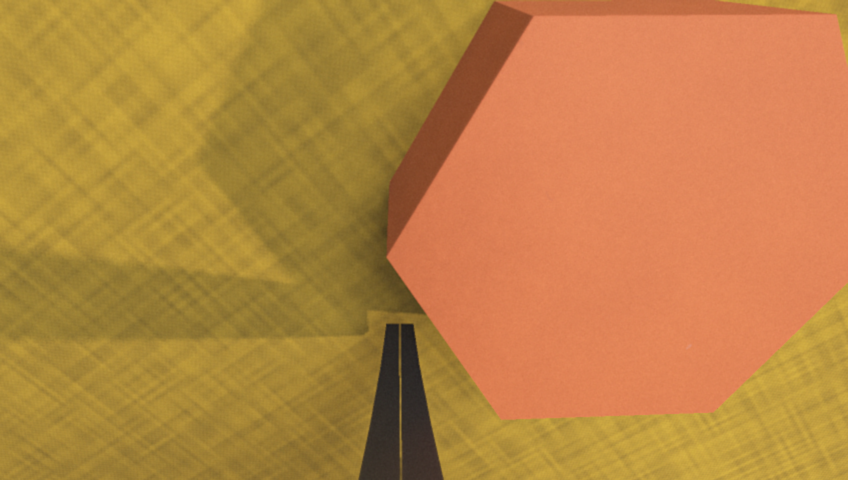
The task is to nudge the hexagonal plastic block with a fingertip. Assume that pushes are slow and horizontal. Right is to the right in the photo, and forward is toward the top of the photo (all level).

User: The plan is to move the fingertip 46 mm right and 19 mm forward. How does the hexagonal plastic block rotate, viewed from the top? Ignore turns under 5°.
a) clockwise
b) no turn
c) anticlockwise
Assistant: c

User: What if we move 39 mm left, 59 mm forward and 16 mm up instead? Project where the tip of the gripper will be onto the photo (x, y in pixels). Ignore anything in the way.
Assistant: (90, 56)

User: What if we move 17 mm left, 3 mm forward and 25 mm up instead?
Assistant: (292, 419)

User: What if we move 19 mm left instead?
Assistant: (308, 342)

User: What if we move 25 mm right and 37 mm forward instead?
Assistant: (538, 169)

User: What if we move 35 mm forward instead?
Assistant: (396, 178)

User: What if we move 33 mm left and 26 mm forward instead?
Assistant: (212, 227)

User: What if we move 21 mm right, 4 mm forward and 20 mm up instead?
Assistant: (519, 390)
